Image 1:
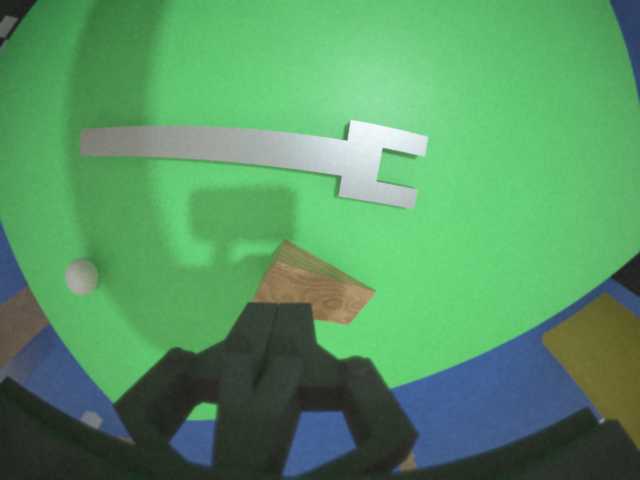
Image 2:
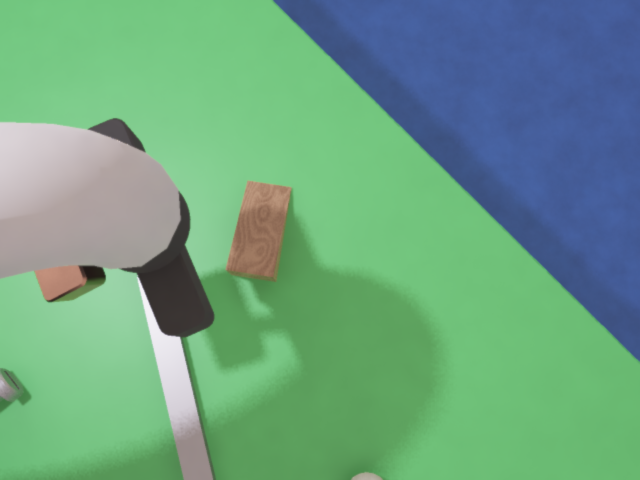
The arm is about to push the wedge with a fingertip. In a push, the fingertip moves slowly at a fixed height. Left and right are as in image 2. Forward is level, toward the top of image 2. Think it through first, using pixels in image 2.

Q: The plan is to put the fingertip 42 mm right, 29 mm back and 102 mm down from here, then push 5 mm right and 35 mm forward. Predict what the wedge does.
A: Center of mass: [258, 242]
Path: [246, 298] to [253, 257]
Looking along the push, its line passes 1 mm left of the center of mass.
That leaves almost no lever to turn it.
Answer: It slides along with almost no turn.
